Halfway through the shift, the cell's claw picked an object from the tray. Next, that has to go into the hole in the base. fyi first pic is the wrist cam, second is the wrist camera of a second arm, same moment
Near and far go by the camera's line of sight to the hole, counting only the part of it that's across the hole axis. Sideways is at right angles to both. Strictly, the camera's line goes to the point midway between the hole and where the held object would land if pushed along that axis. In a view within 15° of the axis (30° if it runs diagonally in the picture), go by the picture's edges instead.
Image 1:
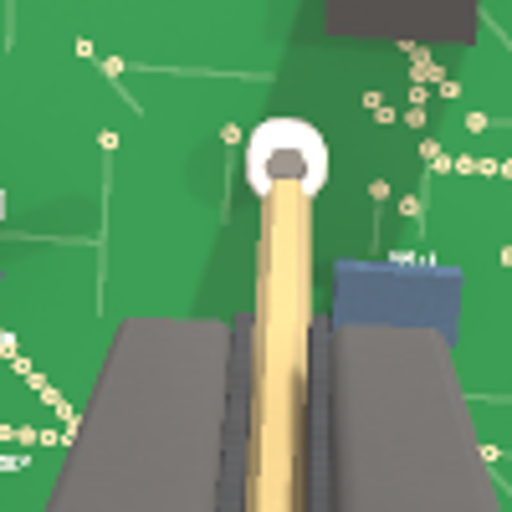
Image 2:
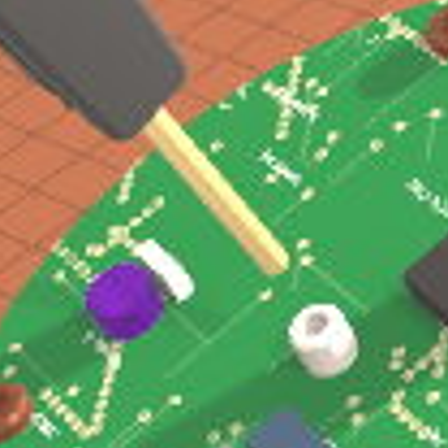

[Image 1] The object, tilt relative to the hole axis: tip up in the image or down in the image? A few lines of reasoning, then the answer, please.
Tip at (286, 198)
30 mm back along its center line: (279, 387)
If it were straight, that would be at (286, 322)
The difference has a component of 66.5 px down in the image
At about 17.87 px/mm, that's 66.5 / 17.87 = 3.7 mm
Its back end leans asin(3.7 / 30) = 7° that way, so its tip points up in the image
Final answer: Up

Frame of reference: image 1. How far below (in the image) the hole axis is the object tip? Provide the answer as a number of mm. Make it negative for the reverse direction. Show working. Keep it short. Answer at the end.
Tip at (286, 198), hole at (285, 168)
Gap along the axis ≈ 9.3 mm
Pushed straight in, it lands at (285, 169)
Its miss has a component of 1.0 px down in the image
Scale that way ≈ 13.72 px/mm
Offset = 1.0 / 13.72 = 0.1 mm
Final answer: 0.1

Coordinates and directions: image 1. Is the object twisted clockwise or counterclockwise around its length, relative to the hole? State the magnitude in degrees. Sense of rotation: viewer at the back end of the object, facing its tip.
Unclear from this view: probably between 16° clockwise and 12° counterclockwise. A closer look or another angle would help.

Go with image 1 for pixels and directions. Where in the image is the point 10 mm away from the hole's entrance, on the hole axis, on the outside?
(285, 199)

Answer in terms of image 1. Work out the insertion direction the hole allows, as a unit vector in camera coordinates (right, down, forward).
[0.00, -0.08, 1.00]

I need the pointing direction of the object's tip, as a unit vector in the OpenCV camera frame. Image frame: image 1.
[0.01, -0.20, 0.98]

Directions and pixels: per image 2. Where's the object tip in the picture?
(277, 264)

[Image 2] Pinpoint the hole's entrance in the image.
(313, 324)

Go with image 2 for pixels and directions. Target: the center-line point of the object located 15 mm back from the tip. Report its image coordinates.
(200, 175)

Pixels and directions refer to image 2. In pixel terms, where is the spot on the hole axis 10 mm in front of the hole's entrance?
(274, 259)

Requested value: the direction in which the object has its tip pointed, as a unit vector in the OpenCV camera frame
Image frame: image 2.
[0.48, 0.52, 0.70]

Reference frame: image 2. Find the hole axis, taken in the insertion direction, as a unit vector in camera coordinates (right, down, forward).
[0.39, 0.60, 0.70]

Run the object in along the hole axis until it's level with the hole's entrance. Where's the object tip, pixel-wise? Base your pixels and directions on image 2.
(313, 324)
